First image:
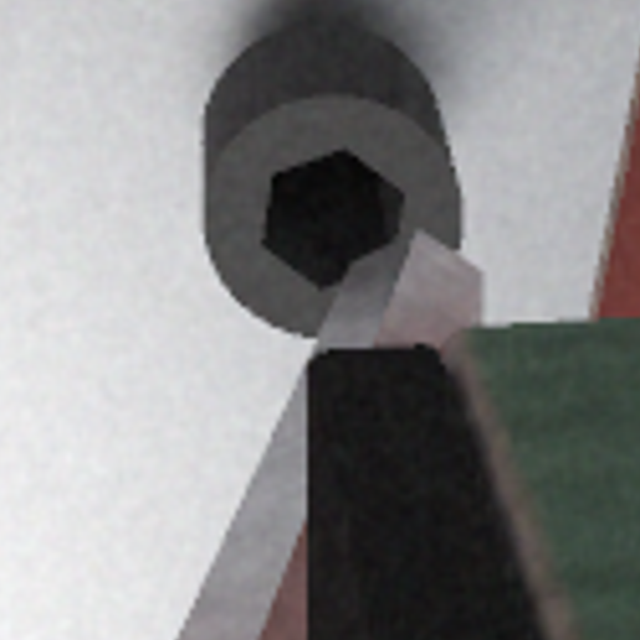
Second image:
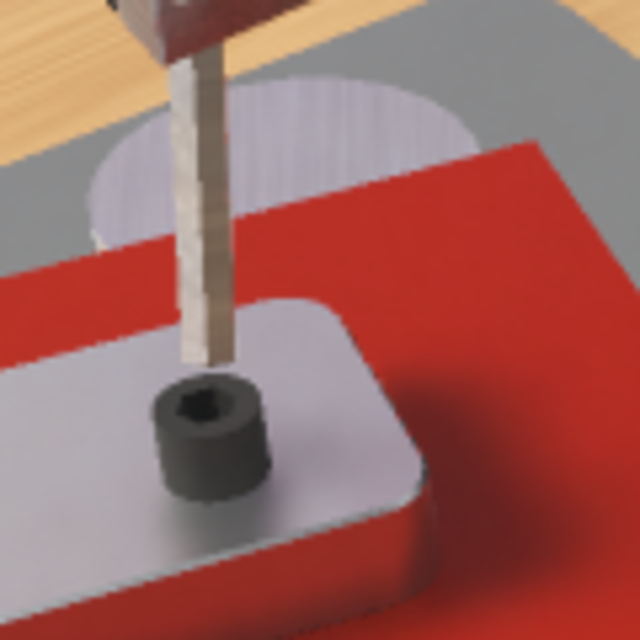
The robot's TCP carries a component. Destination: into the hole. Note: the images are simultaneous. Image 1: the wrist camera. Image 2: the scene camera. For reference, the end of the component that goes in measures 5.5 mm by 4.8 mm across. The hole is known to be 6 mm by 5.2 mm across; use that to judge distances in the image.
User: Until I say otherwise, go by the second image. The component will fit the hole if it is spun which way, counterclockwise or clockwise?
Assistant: clockwise

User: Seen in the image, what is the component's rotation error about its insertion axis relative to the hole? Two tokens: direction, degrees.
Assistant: anticlockwise 10

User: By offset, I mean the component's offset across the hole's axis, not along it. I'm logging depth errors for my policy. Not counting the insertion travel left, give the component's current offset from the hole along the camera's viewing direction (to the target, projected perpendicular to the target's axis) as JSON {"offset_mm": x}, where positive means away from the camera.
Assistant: {"offset_mm": -2}

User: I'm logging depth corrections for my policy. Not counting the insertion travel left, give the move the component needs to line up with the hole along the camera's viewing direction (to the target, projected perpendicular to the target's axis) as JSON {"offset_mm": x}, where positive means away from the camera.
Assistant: {"offset_mm": 2}

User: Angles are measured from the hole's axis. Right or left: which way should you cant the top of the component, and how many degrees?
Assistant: Left, 6 degrees

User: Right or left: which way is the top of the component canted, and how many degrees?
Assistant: Right, 6 degrees

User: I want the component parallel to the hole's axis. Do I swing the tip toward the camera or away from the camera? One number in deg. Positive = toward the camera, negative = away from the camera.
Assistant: -15

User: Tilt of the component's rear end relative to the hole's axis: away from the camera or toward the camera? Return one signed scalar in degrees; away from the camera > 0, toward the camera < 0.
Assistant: +15
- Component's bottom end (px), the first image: x=419, y=303
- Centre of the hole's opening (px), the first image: x=332, y=219
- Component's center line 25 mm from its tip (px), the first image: x=317, y=596
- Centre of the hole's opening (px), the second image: x=206, y=405
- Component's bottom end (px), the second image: x=210, y=359
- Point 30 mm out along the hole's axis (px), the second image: x=163, y=138
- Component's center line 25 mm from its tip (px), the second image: x=198, y=102
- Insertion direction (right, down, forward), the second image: [0.00, 0.81, 0.59]
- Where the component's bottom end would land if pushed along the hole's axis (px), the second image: x=219, y=418
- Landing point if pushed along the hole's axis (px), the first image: x=401, y=217
